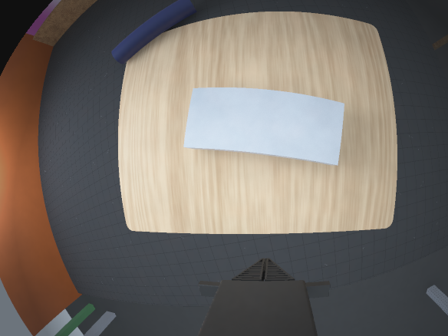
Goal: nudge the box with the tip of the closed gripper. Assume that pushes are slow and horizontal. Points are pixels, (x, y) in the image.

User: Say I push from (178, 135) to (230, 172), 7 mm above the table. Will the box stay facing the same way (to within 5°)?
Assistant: No
